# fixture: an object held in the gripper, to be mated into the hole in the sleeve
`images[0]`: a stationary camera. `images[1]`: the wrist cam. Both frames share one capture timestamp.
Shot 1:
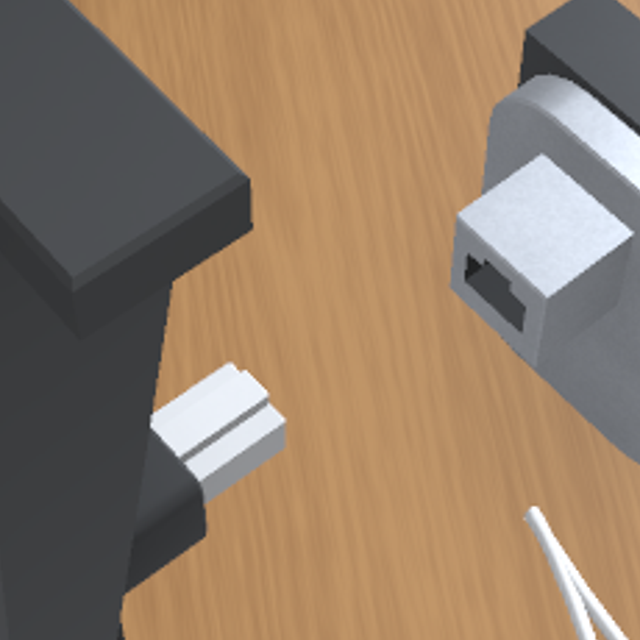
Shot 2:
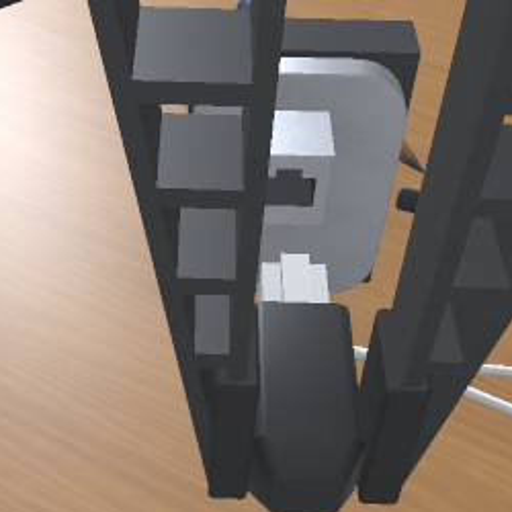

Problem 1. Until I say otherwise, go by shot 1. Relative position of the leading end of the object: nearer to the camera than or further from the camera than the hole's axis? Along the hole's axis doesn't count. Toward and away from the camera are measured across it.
nearer

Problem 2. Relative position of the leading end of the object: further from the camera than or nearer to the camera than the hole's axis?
nearer

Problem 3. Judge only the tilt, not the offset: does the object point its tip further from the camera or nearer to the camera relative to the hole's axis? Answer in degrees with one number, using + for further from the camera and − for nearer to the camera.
1

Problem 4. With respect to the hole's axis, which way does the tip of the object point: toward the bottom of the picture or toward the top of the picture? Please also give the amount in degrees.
1 degree down

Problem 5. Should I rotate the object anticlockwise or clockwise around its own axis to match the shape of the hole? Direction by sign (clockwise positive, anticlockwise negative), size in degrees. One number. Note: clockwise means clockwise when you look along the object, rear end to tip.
0
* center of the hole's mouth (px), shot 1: (494, 293)
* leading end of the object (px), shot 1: (258, 404)
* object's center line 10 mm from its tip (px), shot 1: (197, 446)
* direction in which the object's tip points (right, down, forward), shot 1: [0.76, -0.54, 0.36]
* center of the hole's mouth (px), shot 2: (286, 192)
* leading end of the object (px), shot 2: (291, 277)
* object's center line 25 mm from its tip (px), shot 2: (297, 373)
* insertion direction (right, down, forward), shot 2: [0.02, -0.79, 0.61]
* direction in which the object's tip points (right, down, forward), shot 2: [0.03, -0.78, 0.62]
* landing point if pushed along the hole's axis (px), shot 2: (281, 147)
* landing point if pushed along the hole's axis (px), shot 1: (489, 238)

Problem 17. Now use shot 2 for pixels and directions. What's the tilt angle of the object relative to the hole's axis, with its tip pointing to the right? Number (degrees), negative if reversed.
1
